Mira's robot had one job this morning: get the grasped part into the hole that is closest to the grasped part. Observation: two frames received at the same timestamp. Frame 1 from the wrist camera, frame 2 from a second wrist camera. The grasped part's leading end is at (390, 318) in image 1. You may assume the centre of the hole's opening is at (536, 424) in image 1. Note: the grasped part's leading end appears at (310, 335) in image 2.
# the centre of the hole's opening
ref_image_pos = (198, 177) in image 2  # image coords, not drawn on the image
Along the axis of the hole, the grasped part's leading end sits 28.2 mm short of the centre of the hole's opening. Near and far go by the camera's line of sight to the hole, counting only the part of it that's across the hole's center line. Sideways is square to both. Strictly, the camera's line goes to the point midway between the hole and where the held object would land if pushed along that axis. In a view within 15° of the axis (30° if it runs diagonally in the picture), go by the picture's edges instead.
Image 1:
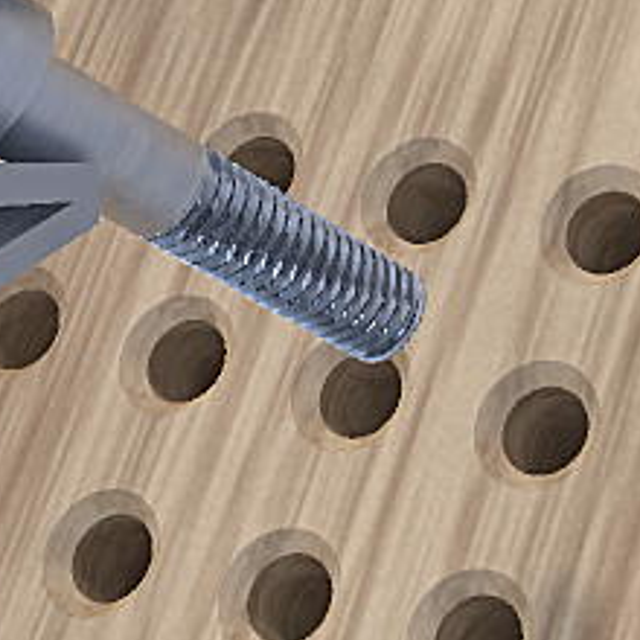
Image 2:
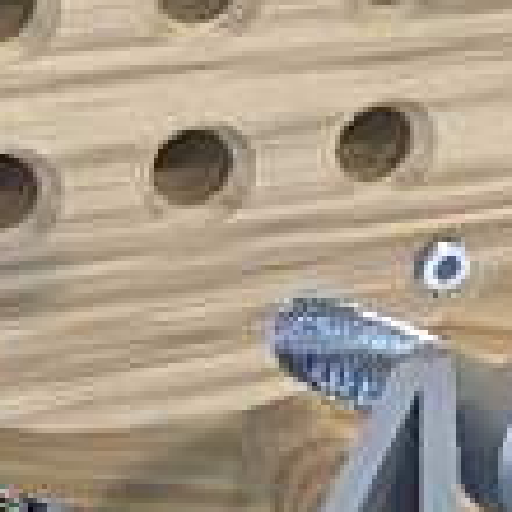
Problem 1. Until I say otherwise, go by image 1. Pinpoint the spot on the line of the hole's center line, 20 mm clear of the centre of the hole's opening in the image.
(437, 353)
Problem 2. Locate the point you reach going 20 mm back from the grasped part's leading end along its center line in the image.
(190, 201)
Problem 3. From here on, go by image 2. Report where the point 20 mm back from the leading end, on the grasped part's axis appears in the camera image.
(418, 385)
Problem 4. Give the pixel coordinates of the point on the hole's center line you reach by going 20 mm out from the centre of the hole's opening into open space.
(274, 286)
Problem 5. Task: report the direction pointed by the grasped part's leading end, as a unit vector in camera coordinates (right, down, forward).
[-0.48, -0.25, 0.84]
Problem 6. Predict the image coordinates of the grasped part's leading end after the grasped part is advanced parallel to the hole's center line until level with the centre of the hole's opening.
(199, 176)
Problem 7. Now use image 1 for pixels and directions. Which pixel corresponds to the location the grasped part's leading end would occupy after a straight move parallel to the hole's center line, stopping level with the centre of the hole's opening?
(536, 423)
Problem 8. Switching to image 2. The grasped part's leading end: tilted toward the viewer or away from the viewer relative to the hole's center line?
Away
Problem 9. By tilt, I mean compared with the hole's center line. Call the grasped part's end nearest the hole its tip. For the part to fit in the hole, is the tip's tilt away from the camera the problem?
Yes
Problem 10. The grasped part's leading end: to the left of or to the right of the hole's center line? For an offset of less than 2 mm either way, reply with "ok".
ok
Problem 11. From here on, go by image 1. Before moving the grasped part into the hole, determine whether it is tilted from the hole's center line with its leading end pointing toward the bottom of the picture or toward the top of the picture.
Down
